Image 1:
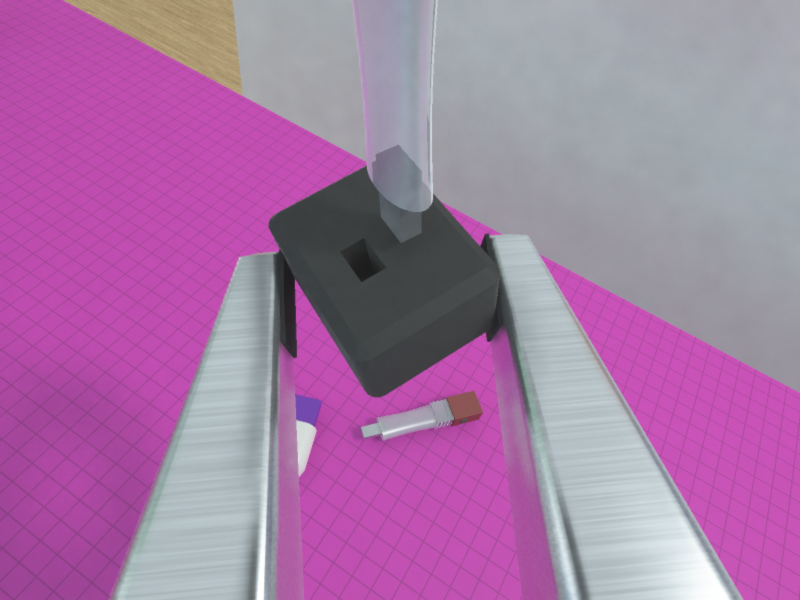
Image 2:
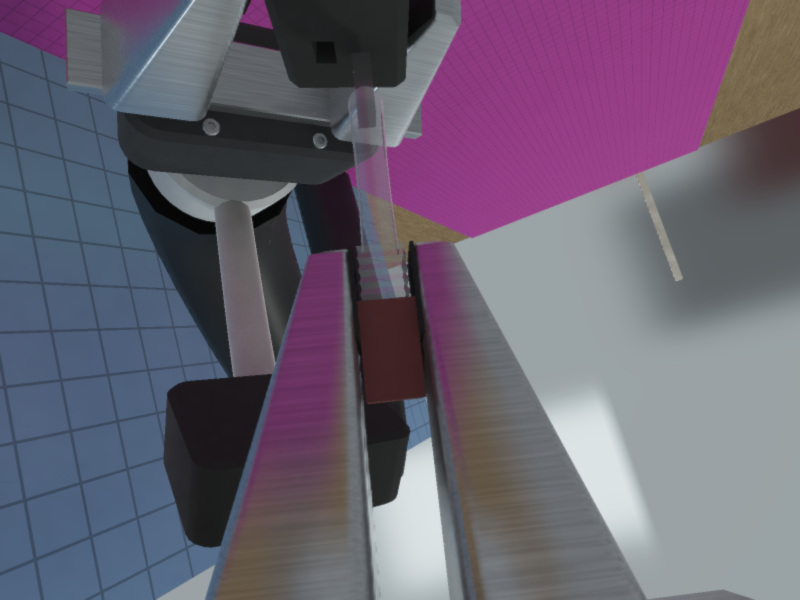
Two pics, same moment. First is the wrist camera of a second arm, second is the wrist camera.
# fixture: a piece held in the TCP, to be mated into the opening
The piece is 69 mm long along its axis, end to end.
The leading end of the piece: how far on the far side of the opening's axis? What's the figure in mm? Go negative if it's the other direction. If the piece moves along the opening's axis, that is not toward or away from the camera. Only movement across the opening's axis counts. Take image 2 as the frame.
-1.0

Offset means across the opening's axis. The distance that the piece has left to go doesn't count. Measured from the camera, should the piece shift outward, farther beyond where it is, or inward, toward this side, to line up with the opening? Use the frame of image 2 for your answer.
Outward

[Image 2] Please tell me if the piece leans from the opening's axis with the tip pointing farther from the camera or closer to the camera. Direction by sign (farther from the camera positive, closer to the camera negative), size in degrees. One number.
+1

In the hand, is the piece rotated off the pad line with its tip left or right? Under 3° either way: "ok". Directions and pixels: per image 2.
ok

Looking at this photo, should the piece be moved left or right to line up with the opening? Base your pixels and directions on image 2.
It should be moved left.
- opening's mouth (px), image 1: [362, 259]
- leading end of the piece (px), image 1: [400, 225]
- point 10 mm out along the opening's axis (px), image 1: [351, 220]
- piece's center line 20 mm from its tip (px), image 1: [396, 120]
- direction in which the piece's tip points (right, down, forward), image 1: [0.03, 0.53, 0.85]
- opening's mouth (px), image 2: [324, 52]
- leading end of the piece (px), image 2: [361, 62]
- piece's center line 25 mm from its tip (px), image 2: [372, 174]
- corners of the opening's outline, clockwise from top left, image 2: [311, 41], [333, 41], [337, 63], [316, 63]
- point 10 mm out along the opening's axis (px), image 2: [324, 96]
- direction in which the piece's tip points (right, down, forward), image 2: [-0.10, -0.98, 0.19]
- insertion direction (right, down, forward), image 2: [-0.02, -0.98, 0.19]
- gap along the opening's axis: 2.4 mm
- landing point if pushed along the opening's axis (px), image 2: [361, 51]
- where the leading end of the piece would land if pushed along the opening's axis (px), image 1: [402, 235]
